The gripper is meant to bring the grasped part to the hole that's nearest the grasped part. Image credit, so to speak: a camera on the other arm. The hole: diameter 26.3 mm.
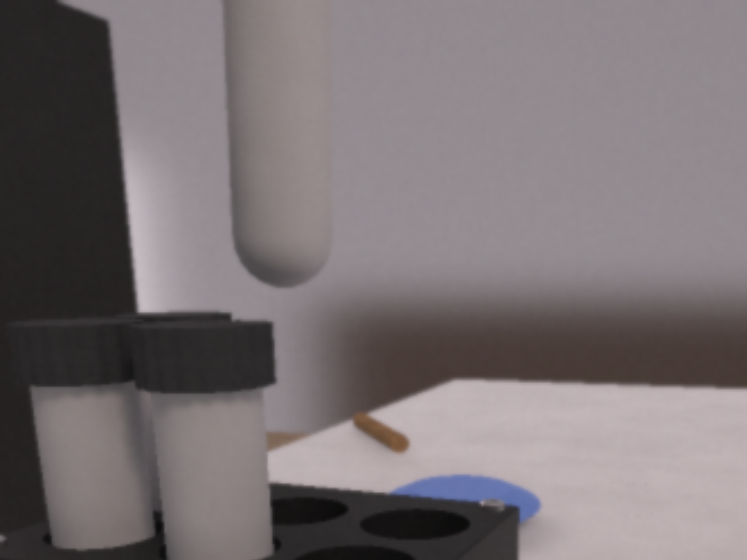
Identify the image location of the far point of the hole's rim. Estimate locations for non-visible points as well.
[295, 497]

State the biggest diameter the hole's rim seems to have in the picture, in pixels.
105

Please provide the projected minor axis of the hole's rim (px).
27

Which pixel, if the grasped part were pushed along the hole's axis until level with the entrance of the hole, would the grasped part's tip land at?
[296, 512]

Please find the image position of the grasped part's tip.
[284, 286]

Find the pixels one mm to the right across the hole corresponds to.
4.0

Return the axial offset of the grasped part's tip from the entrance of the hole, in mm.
54

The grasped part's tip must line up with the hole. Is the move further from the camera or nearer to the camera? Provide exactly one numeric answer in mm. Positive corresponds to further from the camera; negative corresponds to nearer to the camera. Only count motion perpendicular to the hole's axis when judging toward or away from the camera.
+2

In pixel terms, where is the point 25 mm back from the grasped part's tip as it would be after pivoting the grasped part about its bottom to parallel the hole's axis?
[277, 169]

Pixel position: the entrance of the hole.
[296, 510]

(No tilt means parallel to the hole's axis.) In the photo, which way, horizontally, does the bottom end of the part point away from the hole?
Left

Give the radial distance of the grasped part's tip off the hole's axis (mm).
2
